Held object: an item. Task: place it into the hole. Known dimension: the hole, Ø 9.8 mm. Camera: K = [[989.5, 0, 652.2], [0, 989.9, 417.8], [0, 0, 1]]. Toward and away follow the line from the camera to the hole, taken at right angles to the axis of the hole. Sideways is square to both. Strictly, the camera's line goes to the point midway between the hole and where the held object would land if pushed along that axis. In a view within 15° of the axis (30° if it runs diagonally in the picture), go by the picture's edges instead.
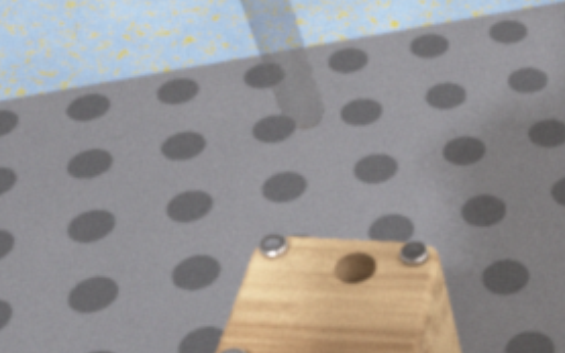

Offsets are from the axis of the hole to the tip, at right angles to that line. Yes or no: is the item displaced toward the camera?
No
